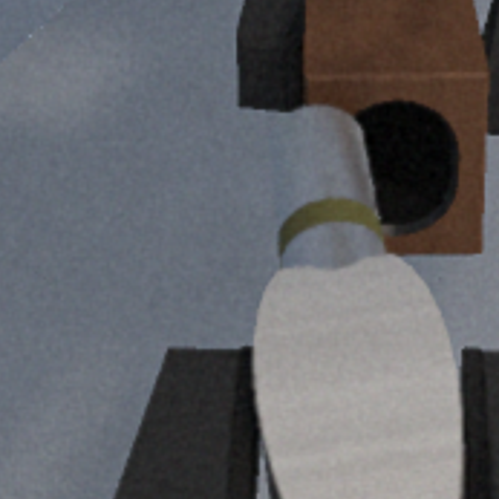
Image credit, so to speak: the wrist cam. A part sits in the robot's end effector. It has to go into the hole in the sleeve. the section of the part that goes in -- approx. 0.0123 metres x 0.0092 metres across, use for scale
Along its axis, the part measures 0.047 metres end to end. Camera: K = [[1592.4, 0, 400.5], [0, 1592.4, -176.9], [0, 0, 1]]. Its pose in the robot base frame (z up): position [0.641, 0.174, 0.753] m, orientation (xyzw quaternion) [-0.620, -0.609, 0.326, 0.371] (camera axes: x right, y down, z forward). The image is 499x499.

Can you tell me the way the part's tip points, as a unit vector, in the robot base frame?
[-0.99, -0.11, -0.01]

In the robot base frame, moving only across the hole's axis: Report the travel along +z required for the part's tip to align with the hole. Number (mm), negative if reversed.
-3

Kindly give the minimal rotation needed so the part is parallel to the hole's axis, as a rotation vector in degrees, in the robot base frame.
[1, -10, -6]

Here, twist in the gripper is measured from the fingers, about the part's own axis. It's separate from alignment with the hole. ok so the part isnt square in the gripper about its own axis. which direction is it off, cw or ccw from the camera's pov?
ccw

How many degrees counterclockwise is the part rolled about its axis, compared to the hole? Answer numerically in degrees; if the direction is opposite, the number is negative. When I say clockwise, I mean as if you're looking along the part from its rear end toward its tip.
4

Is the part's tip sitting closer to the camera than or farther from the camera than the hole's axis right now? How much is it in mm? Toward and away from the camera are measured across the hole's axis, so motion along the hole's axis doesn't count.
4 mm closer

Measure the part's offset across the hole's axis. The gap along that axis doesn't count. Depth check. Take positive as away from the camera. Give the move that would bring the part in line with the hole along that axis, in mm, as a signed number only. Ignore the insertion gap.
+4

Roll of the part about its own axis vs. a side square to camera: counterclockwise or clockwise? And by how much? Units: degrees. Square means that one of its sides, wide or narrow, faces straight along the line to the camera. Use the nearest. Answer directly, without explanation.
3° clockwise

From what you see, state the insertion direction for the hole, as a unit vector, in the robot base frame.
[-0.98, 0.00, -0.18]

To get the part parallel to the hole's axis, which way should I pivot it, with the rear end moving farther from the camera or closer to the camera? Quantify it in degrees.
10° closer

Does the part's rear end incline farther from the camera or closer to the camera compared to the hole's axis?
farther

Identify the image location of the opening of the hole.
(396, 169)

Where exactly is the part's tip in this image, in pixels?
(315, 152)

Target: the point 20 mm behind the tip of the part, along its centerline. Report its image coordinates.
(340, 311)

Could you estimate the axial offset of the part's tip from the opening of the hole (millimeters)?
2

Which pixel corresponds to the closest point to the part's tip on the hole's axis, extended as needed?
(396, 179)

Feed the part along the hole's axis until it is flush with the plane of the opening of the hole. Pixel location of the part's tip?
(315, 142)

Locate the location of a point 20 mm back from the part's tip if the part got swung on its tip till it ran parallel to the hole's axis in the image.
(316, 280)
